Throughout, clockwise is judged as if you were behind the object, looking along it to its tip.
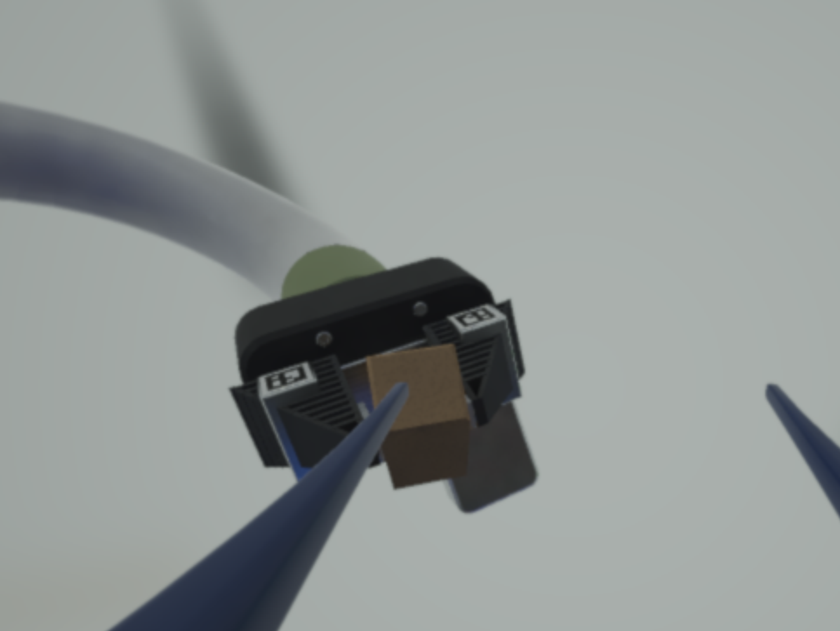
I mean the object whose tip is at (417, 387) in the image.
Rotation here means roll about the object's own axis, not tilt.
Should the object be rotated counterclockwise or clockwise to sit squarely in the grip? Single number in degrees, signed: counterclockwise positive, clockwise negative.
-12
